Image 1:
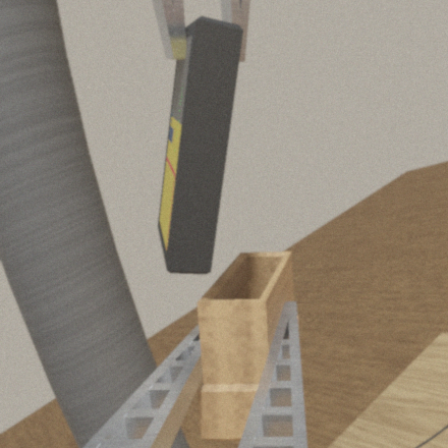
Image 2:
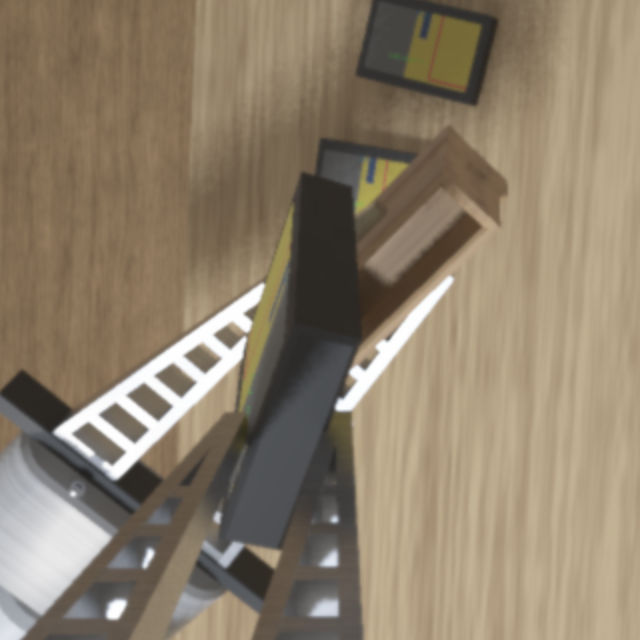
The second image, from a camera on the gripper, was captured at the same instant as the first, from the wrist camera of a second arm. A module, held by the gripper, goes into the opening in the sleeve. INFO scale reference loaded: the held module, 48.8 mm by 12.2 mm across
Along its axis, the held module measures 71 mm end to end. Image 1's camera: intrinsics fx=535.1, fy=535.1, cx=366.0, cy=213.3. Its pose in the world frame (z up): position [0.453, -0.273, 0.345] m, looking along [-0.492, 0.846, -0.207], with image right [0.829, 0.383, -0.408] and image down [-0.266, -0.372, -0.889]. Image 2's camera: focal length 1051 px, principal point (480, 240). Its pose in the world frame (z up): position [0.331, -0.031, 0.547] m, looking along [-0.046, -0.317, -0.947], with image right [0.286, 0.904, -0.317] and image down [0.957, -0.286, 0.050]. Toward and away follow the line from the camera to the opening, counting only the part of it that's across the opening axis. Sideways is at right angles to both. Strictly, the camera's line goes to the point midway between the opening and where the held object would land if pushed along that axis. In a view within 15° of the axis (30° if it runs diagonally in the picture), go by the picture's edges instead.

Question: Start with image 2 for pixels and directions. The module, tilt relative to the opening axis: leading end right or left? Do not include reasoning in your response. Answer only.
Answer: Left

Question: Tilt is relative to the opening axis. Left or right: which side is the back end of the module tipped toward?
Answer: Right

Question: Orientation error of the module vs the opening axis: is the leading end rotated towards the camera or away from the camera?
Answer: Towards

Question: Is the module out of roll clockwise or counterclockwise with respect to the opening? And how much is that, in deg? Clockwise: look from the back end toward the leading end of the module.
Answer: Counterclockwise, 24 degrees

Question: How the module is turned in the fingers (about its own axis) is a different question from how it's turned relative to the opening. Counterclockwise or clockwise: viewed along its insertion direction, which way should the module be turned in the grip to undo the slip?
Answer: It should be turned counterclockwise in the grip.

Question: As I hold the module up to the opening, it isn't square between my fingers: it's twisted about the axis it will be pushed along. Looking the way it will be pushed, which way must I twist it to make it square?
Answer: Counterclockwise

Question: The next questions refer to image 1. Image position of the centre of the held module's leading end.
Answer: (180, 250)

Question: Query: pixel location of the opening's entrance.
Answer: (251, 273)

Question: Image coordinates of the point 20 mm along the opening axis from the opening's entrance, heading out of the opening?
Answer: (248, 217)

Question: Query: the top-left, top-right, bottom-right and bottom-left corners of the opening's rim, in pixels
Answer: (246, 254), (282, 253), (257, 298), (210, 298)

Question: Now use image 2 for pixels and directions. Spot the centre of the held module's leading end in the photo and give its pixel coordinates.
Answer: (296, 266)

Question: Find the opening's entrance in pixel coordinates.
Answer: (391, 277)

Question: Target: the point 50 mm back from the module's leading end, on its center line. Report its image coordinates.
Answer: (290, 382)

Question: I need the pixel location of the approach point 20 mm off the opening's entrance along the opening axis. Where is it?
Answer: (383, 307)

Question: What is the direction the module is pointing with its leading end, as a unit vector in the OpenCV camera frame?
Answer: [-0.13, -0.43, 0.89]

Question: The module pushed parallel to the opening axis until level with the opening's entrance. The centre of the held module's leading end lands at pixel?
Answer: (304, 251)

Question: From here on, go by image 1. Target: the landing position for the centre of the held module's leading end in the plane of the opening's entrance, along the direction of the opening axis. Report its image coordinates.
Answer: (183, 283)

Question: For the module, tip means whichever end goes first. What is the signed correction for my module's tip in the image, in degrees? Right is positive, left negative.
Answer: 11°

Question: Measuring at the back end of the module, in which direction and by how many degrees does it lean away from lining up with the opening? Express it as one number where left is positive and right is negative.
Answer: -11°
